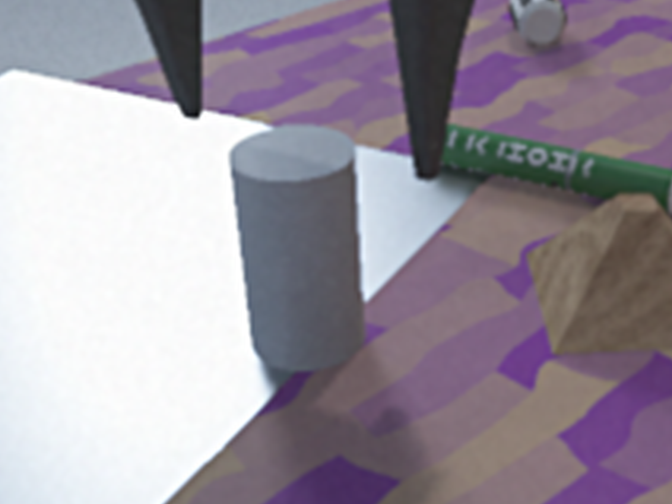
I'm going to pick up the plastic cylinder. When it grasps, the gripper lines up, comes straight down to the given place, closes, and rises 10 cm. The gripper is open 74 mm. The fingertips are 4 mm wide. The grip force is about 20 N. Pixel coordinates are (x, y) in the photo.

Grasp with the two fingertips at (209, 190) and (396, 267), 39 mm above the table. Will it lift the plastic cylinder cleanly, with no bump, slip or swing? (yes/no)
yes
